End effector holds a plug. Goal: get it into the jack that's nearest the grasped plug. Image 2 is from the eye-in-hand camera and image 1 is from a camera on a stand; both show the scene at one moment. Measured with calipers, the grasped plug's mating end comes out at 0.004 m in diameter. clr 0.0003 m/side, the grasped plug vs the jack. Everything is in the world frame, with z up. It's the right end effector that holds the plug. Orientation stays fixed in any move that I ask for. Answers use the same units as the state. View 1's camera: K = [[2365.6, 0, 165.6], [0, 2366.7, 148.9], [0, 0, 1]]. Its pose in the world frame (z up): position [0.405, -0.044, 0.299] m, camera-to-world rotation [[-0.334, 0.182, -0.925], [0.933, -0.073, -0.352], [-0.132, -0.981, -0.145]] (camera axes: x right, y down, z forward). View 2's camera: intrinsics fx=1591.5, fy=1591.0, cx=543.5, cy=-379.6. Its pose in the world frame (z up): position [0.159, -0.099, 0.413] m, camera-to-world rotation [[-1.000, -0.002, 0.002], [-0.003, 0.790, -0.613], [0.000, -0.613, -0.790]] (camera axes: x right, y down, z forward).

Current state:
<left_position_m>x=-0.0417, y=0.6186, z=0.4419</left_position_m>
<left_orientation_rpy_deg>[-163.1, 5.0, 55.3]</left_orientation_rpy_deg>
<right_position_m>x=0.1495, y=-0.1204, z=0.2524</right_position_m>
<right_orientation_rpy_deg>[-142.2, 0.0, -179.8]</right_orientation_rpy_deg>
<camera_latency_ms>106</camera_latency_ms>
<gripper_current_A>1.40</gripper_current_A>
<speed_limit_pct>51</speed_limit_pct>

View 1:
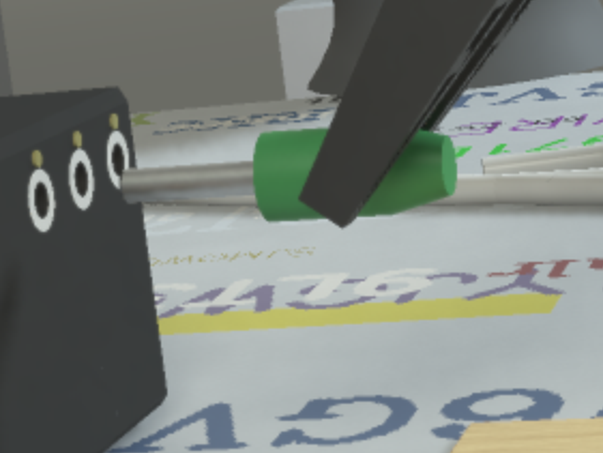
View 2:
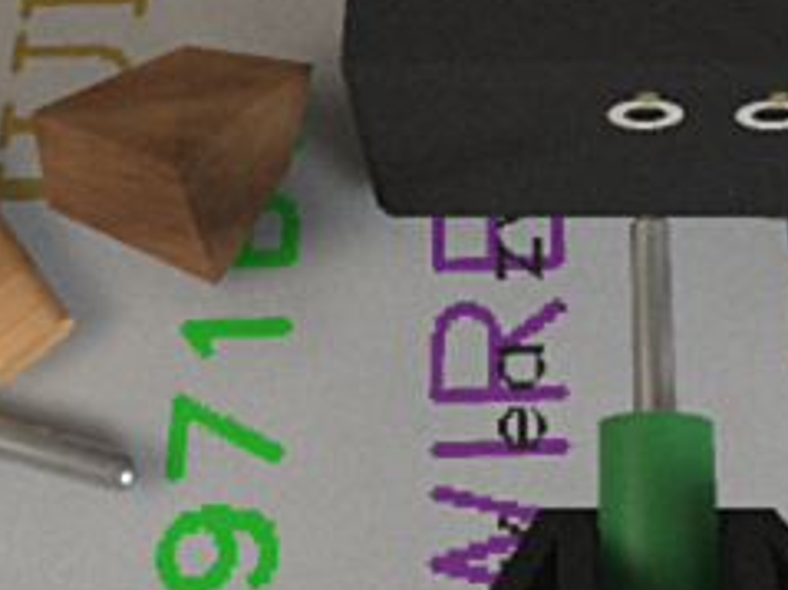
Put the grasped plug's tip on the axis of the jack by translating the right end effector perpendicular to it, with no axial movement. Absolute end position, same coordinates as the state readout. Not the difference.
x=0.1495, y=-0.1204, z=0.2514

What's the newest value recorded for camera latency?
106 ms

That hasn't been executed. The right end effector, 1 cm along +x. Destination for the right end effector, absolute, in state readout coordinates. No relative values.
x=0.1595, y=-0.1204, z=0.2524
